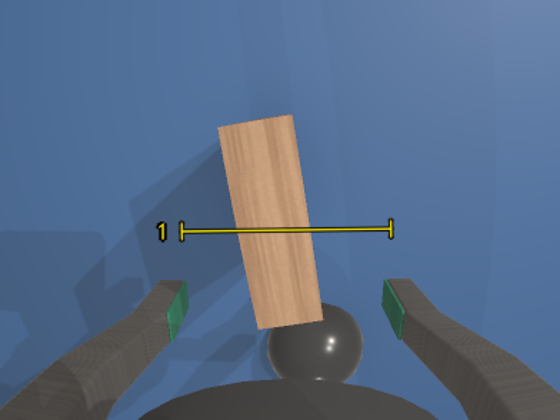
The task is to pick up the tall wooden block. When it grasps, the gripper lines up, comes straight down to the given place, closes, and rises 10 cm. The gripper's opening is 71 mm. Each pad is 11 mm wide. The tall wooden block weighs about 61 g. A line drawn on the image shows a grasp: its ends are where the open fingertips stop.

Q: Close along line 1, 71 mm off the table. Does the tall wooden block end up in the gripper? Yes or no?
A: Yes
